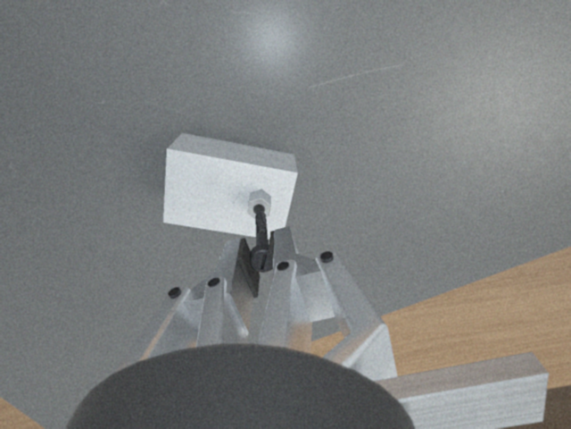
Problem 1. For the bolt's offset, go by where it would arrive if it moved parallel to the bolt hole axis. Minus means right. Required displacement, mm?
1.2 mm
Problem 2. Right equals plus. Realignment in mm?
-1.2 mm
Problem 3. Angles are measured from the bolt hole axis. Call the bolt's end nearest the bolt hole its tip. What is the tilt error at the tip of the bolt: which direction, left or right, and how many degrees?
Left, 3°
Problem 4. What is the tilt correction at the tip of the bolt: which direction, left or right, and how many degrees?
Right, 3°
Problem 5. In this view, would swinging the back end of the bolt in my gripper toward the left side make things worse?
No
